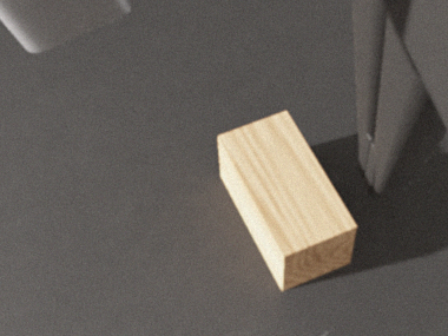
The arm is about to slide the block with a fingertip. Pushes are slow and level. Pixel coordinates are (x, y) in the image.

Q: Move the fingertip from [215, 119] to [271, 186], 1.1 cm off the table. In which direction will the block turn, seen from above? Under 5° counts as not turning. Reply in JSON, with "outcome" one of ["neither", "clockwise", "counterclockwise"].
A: {"outcome": "neither"}
